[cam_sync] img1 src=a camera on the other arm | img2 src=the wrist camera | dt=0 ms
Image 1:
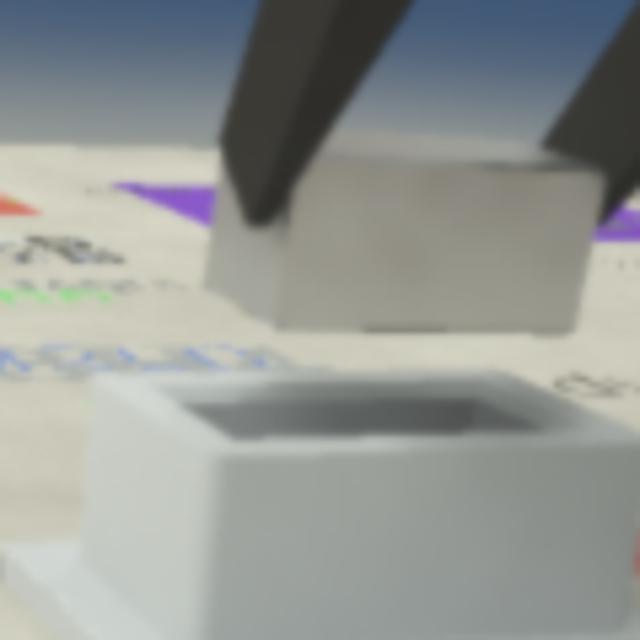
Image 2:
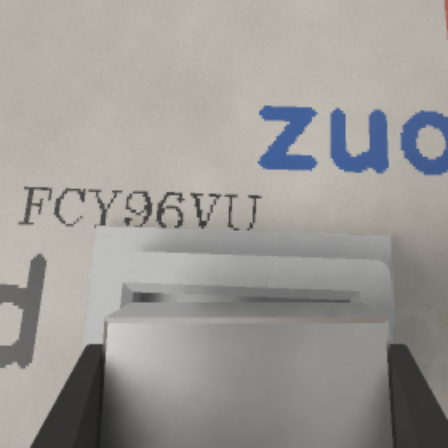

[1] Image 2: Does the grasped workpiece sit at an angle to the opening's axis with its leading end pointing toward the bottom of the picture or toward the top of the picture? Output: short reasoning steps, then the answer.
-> Leading end at (246, 361)
20 mm back along its center line: (246, 389)
If it were straight, that would be at (242, 382)
The difference has a component of 6.2 px toward the bottom of the picture
At about 7.47 px/mm, that's 6.2 / 7.47 = 0.8 mm
Its tail end leans asin(0.8 / 20) = 2° that way, so its leading end points toward the top of the picture
Answer: Up
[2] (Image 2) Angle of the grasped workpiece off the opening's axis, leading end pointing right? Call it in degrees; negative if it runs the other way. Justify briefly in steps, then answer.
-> Leading end at (246, 361)
20 mm back along its center line: (246, 389)
If it were straight, that would be at (242, 382)
The difference has a component of 4.0 px right
At about 6.61 px/mm, that's 4.0 / 6.61 = 0.6 mm
Its tail end leans asin(0.6 / 20) = 2° that way, so its leading end points left
Answer: -2
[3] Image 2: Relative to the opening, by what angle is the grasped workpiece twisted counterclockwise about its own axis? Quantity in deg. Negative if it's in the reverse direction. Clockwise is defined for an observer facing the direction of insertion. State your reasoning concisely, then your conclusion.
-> Across its leading end, its midline runs from (131, 361) to (361, 361)
Matched to the opening, that would run from (132, 356) to (361, 365)
So it's rolled about 2° counterclockwise
Answer: +2
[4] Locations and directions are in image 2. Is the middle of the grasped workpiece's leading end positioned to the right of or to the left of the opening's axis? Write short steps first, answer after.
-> Leading end at (246, 361), opening at (238, 357)
Gap along the axis ≈ 12.1 mm
Pushed straight in, it lands at (248, 351)
Its miss has a component of 9.8 px right
Scale that way ≈ 4.88 px/mm
Offset = 9.8 / 4.88 = 2.0 mm
Answer: Right
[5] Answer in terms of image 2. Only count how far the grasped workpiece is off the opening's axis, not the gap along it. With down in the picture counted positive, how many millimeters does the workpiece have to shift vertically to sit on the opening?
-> 1.2 mm
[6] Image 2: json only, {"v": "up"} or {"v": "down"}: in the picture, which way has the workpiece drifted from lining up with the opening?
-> {"v": "up"}
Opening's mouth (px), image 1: (367, 407)
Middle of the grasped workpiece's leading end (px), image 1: (387, 313)
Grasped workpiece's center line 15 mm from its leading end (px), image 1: (406, 199)
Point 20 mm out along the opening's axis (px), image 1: (385, 255)
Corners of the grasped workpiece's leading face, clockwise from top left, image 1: (208, 292), (486, 299), (567, 335), (275, 330)
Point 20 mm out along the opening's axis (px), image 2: (233, 376)
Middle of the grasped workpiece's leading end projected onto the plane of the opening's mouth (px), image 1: (376, 404)
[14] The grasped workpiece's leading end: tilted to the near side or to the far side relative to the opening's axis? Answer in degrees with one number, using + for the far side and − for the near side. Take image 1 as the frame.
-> +1
